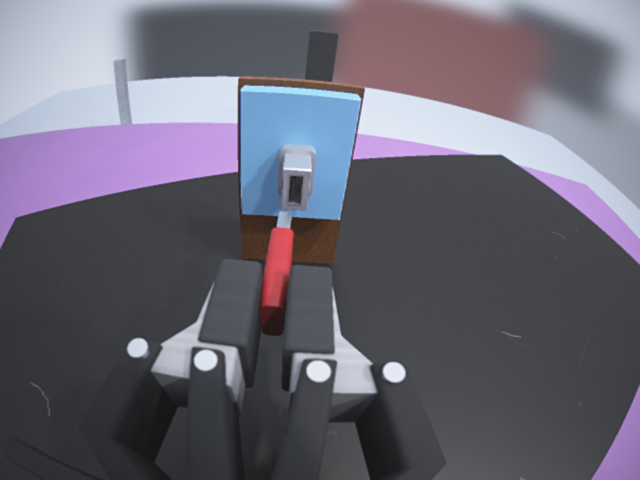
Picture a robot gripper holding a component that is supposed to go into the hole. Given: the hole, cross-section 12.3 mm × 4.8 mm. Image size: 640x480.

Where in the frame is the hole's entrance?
[295, 190]
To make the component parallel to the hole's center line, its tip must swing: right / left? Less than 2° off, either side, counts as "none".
left
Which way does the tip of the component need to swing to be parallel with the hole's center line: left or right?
left
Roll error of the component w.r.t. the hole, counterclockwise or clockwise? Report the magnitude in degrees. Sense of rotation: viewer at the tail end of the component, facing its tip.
0.0°
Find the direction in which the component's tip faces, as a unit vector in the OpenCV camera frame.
[0.00, -0.64, 0.77]
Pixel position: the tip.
[284, 224]
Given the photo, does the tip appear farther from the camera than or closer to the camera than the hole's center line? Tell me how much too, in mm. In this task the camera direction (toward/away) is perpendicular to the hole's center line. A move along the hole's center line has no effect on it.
10.6 mm farther
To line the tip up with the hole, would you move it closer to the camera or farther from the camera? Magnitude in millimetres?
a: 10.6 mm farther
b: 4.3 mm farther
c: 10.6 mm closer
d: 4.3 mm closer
c
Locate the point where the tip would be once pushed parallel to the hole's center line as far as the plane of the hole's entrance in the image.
[285, 213]
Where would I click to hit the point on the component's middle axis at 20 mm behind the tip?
[279, 262]
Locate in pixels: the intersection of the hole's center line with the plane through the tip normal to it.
[295, 201]
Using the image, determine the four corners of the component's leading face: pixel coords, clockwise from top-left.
[279, 211], [291, 212], [290, 237], [278, 236]
